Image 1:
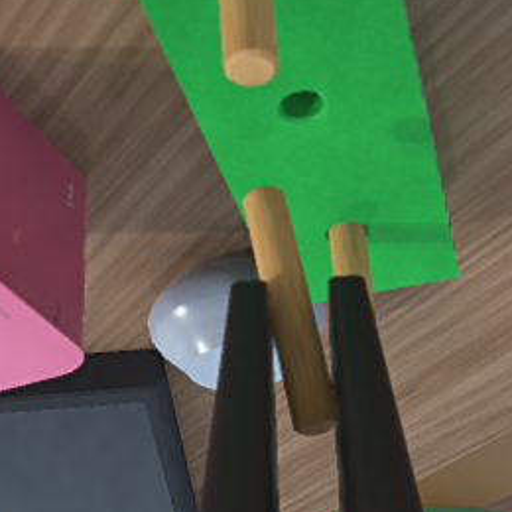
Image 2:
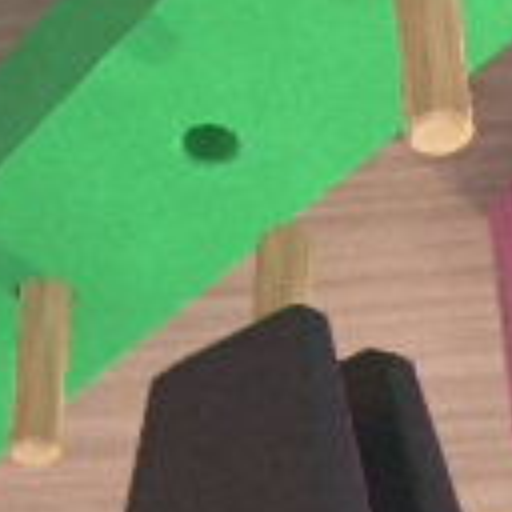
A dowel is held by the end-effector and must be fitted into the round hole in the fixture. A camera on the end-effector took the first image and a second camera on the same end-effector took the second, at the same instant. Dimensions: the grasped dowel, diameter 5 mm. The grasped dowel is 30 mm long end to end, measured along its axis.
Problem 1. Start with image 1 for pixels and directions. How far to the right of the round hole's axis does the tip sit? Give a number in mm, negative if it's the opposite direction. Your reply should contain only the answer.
-5.6
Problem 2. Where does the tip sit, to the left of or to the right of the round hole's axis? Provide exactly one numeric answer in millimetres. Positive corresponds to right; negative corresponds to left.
-5.6
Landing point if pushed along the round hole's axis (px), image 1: [258, 131]
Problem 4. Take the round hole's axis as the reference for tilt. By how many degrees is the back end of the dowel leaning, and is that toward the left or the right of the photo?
7°, toward the right.
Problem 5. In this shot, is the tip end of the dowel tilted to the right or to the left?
It's tilted to the left.
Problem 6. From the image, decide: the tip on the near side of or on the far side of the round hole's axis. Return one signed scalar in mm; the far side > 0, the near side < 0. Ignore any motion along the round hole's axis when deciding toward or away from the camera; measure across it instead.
3.9
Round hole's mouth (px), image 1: [302, 107]
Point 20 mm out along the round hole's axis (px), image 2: [208, 335]
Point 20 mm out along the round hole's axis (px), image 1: [318, 250]
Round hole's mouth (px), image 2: [208, 146]
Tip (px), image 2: [286, 239]
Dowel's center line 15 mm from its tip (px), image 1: [289, 306]
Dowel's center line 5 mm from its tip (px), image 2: [283, 283]
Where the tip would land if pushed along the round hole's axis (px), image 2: [283, 154]
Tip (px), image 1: [263, 195]
